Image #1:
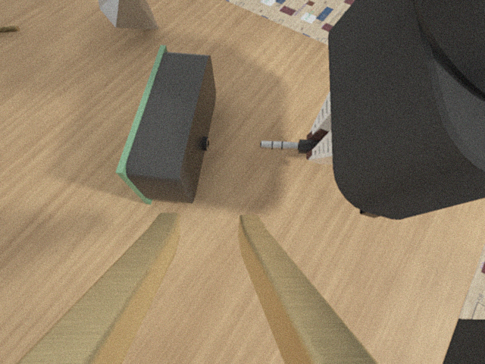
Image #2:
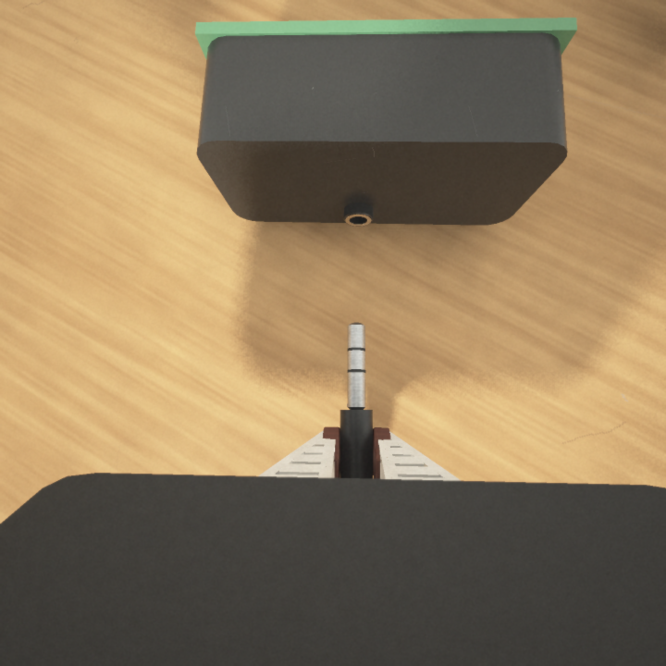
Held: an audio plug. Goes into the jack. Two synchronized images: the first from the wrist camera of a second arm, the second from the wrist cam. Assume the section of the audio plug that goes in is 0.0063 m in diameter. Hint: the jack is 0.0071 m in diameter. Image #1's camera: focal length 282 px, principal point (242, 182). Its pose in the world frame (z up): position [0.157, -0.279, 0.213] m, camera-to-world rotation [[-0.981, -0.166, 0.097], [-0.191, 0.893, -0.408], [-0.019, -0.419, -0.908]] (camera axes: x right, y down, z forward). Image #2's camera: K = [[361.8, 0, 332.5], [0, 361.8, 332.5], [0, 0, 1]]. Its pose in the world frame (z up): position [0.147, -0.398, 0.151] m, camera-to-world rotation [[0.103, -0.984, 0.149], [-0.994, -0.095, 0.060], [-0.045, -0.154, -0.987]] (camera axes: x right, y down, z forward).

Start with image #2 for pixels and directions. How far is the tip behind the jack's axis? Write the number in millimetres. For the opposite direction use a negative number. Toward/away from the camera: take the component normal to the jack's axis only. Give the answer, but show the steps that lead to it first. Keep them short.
Image #2: tip at (356, 323), jack at (358, 220)
Image #1: tip at (260, 144), jack at (208, 144)
Let g be the gap along the axis, d the offset away from image #2's camera, and s the offset to the right in image #2
s ≈ 0.4 mm
In image #2 it looks 35.3 mm out along the axis: 0.9 g + 0.44 d = 35.3
In image #1 it looks -3.7 mm across the axis (down is positive): 0.51 d - 0.86 s = -3.7
Solving: g = 42.4 mm, d = -6.6 mm
Final answer: -6.6

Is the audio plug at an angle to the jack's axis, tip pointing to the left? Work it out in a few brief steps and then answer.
Tip at (356, 323)
30 mm back along its center line: (356, 409)
If it were straight, that would be at (353, 409)
The difference has a component of 2.6 px to the right
At about 2.93 px/mm, that's 2.6 / 2.93 = 0.9 mm
Its tail end leans asin(0.9 / 30) = 2° that way, so its tip points to the left
Final answer: yes

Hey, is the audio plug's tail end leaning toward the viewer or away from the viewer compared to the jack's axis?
toward

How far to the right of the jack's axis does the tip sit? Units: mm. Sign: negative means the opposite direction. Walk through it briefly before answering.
Tip at (356, 323), jack at (358, 220)
Gap along the axis ≈ 42.5 mm
Pushed straight in, it lands at (359, 212)
Its miss has a component of 1.1 px to the right
Scale that way ≈ 2.61 px/mm
Offset = 1.1 / 2.61 = 0.4 mm
Final answer: 0.4
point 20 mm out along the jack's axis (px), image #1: (232, 146)
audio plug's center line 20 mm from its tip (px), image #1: (285, 145)
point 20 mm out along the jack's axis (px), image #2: (356, 269)
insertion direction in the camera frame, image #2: [0.04, -0.99, 0.15]
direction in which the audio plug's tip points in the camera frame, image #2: [0.01, -0.98, 0.20]
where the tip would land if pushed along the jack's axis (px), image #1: (207, 139)

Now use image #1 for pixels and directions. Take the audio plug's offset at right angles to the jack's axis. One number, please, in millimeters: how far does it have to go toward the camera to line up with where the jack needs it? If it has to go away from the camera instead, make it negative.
-5.3 mm
